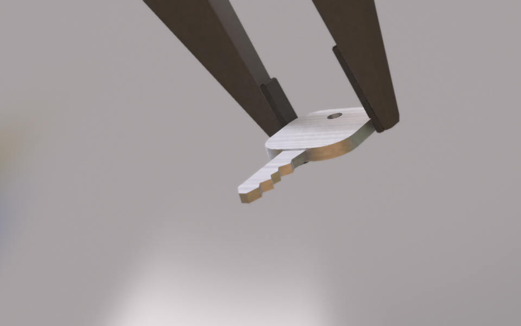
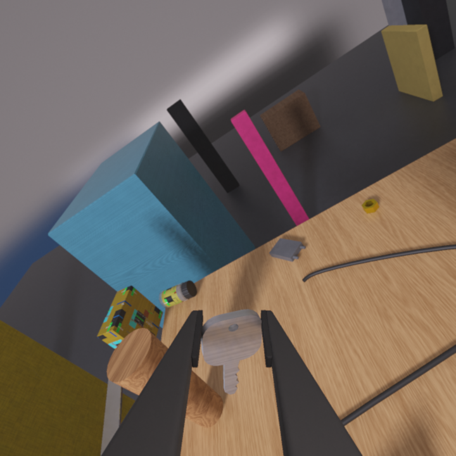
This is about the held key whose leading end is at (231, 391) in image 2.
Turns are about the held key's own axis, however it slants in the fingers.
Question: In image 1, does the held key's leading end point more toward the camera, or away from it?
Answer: Toward
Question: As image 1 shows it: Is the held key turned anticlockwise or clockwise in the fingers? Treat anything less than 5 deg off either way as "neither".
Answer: Clockwise
